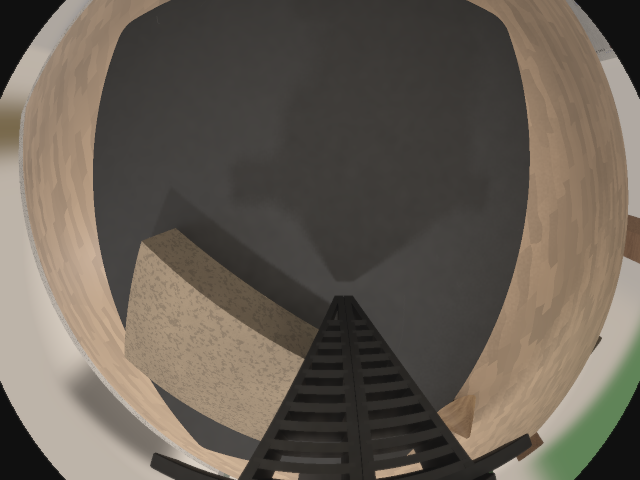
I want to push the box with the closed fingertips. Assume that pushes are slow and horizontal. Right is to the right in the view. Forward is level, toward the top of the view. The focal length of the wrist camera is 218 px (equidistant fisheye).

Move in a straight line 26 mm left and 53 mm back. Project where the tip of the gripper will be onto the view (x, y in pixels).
(295, 369)

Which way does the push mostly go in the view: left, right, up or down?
down

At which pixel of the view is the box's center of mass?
(220, 366)

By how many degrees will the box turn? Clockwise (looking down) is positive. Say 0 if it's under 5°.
20

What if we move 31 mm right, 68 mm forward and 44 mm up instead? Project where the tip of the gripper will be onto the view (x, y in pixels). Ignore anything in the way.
(478, 142)
